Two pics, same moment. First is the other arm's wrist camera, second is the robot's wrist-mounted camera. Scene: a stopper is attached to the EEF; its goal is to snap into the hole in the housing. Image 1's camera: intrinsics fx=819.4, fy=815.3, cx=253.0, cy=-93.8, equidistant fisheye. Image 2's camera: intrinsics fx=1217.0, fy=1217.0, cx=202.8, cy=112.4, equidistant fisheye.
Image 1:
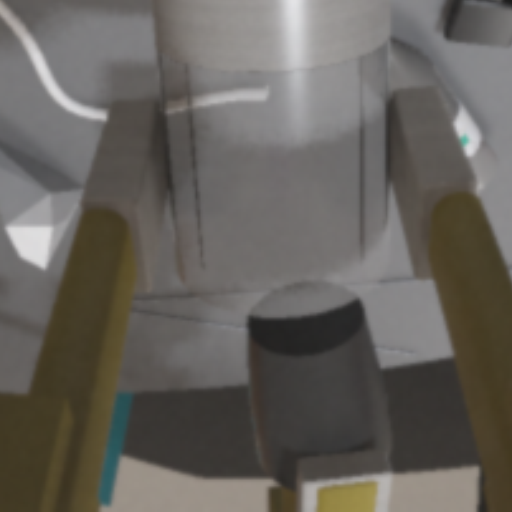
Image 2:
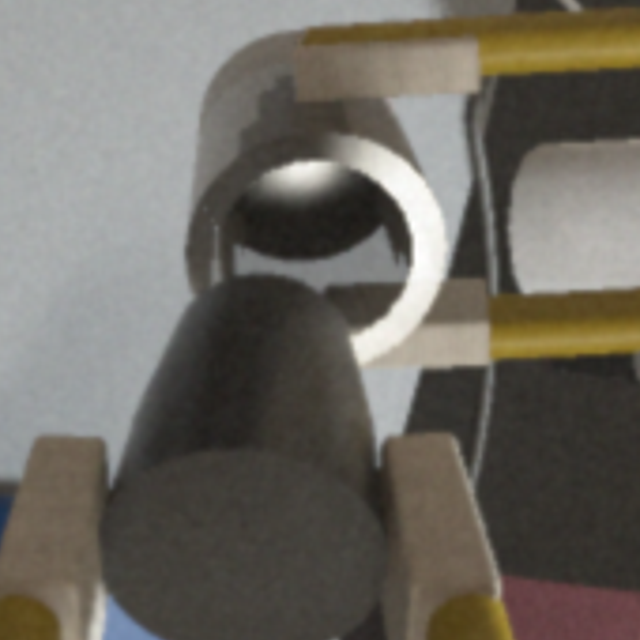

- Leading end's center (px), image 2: [262, 351]
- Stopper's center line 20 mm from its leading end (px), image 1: [315, 383]
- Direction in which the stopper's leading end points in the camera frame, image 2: [0.10, -0.37, 0.92]
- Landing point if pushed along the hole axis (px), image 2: [260, 287]
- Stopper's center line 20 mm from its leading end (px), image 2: [253, 442]
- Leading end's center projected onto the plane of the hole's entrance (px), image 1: [303, 232]

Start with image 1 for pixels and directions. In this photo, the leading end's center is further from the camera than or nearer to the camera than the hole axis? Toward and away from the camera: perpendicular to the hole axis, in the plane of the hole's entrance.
Further
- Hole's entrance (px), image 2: [316, 256]
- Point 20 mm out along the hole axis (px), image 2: [324, 316]
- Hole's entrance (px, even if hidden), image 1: [282, 256]
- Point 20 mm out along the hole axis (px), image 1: [285, 341]
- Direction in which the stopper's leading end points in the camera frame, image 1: [-0.14, -0.97, -0.20]
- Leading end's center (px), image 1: [305, 316]

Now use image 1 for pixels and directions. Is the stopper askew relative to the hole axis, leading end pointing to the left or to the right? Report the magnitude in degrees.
Left, 5 deg

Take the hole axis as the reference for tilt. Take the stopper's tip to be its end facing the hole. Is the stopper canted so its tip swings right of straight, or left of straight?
Left

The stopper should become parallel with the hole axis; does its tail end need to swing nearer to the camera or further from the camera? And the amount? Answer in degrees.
Nearer, 4 deg
